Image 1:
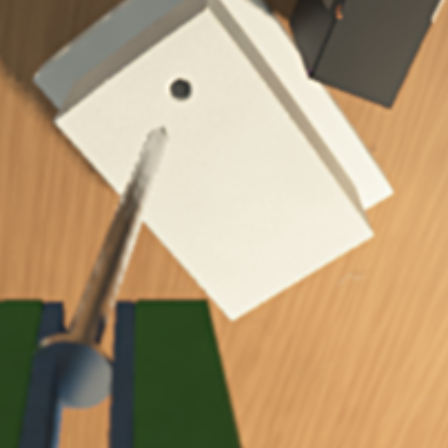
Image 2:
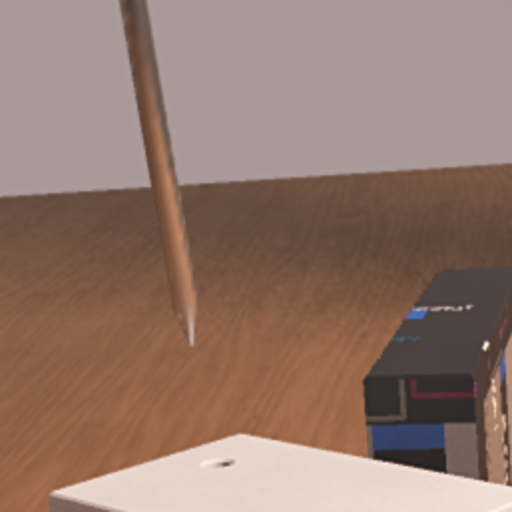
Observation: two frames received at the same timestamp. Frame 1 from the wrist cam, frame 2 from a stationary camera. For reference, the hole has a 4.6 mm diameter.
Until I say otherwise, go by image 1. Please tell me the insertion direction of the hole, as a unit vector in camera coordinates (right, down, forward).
[-0.05, -0.64, 0.77]

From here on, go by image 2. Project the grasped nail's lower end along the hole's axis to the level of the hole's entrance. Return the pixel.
[203, 466]

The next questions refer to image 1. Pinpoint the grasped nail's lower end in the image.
[163, 127]

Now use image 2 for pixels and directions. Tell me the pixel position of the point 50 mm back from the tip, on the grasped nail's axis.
[136, 18]

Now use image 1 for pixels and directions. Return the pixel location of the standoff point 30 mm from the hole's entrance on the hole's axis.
[172, 143]

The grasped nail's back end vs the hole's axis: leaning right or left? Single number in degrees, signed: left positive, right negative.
4

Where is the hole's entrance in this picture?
[179, 89]

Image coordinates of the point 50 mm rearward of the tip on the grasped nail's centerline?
[111, 260]

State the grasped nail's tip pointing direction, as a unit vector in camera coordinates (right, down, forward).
[0.03, -0.63, 0.78]

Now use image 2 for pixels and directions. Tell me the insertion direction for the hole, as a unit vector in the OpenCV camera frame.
[0.08, 0.97, 0.23]

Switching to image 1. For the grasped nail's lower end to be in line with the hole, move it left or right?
right

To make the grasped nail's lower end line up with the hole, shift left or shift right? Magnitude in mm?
right, 2.1 mm

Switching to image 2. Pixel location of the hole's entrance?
[217, 463]

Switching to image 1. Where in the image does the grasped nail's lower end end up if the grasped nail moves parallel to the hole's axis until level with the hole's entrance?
[168, 94]

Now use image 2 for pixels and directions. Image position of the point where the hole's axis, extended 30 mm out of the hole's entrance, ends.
[200, 275]

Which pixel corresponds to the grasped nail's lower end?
[192, 345]

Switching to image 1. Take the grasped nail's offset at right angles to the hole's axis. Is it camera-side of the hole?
No.

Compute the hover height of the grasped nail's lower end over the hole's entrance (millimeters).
19.4 mm
